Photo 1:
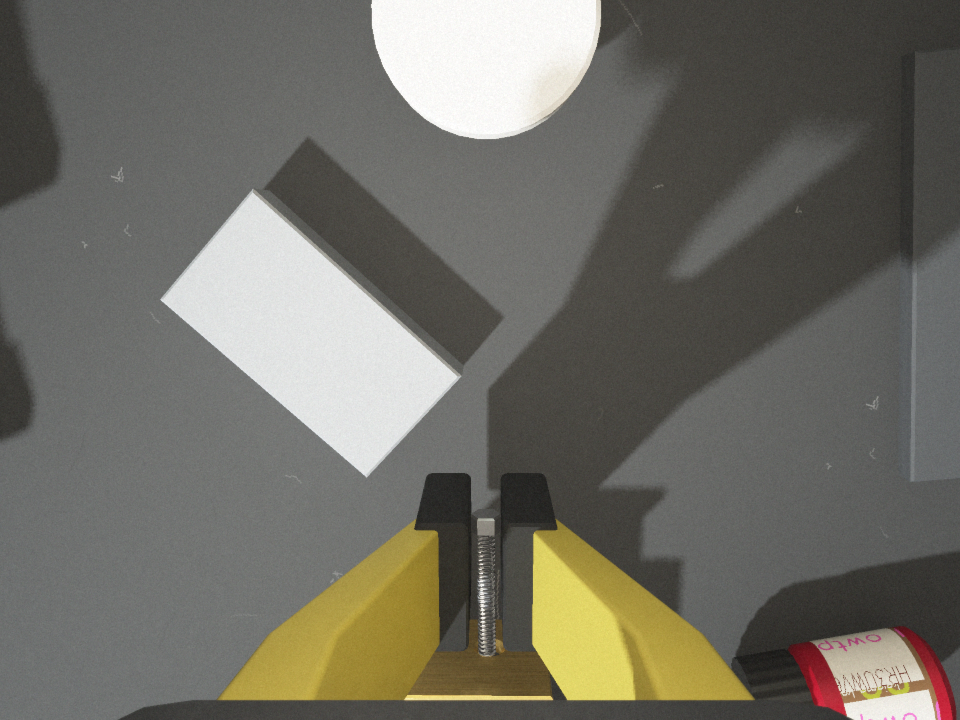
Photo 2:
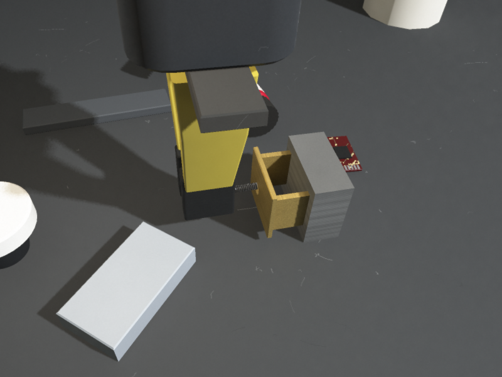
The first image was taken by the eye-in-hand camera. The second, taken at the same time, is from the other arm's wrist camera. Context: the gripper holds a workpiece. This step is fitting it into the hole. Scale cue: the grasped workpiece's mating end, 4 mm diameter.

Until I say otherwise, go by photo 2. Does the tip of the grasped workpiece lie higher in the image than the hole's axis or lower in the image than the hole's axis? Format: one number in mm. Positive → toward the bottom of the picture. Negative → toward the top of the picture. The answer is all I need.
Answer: -1.2

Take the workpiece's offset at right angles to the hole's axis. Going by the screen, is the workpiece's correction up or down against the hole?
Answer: The correction is down on the screen.

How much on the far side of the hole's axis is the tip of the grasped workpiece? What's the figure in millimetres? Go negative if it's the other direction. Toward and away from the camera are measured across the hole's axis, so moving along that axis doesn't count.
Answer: -2.2

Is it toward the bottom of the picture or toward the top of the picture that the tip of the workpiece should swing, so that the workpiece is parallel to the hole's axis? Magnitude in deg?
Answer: Down, 1°

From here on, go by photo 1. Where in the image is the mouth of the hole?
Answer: (489, 647)

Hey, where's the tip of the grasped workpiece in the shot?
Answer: (486, 652)

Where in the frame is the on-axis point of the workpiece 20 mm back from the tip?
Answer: (486, 566)

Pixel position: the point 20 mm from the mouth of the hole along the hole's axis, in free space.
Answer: (489, 562)

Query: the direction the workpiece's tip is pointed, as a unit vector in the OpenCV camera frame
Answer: [0.01, 0.99, 0.16]

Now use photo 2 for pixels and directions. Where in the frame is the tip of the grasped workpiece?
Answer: (257, 185)

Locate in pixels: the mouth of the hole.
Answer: (256, 188)

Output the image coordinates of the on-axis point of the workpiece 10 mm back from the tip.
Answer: (238, 188)

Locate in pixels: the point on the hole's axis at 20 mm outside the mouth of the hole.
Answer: (219, 193)

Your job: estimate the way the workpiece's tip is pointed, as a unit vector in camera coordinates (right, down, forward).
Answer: [0.97, -0.16, 0.19]

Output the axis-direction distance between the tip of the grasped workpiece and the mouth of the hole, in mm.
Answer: 0.2 mm

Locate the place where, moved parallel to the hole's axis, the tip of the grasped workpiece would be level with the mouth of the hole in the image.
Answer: (257, 185)

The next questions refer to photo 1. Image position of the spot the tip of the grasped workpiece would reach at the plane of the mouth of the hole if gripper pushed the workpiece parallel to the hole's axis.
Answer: (486, 653)
